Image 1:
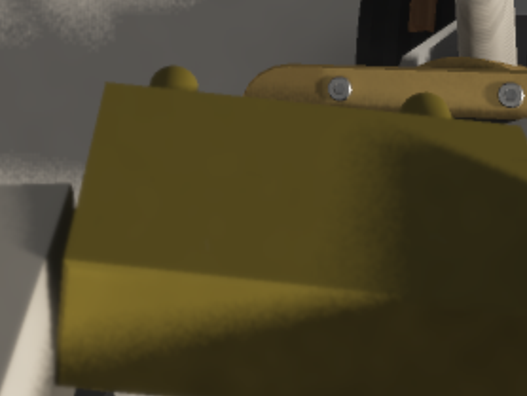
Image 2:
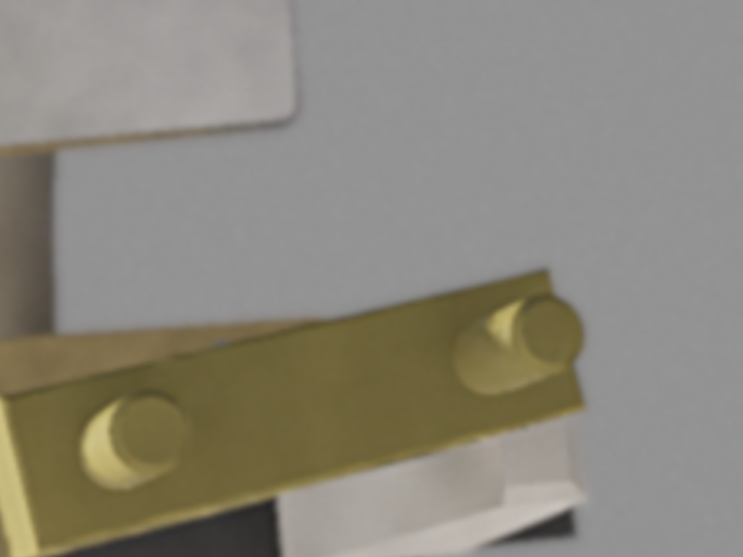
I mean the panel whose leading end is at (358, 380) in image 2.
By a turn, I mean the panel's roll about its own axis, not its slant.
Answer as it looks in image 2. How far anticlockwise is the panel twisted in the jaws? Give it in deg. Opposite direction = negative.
9.2

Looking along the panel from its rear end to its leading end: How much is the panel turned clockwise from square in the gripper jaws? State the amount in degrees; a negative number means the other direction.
9.2

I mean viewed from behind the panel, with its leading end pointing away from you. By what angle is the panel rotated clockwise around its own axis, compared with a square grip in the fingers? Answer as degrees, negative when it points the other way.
9.2

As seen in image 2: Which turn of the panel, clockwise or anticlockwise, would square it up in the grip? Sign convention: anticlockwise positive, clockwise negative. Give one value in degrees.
-9.2
